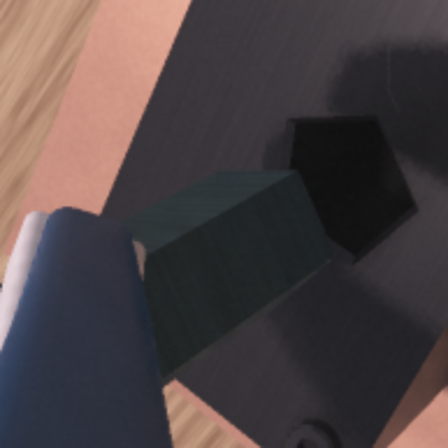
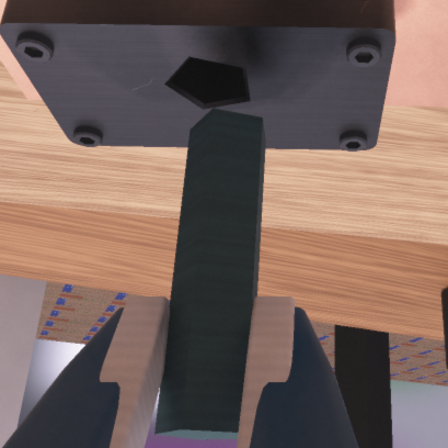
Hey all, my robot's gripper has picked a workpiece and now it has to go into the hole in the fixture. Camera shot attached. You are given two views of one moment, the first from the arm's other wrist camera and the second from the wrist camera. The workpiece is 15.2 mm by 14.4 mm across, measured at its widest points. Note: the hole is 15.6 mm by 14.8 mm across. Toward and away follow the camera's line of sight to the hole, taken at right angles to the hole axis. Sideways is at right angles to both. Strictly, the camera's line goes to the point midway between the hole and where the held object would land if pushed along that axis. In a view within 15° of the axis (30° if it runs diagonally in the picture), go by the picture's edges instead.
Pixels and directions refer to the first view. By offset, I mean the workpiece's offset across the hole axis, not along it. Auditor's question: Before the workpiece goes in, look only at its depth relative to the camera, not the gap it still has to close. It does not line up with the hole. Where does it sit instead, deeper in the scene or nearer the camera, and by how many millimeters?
Deeper in the scene, 5 mm
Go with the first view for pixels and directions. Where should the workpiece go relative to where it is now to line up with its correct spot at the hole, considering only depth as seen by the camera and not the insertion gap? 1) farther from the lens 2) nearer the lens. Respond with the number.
2
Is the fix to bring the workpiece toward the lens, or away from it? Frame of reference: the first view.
Toward the lens, 5 mm.
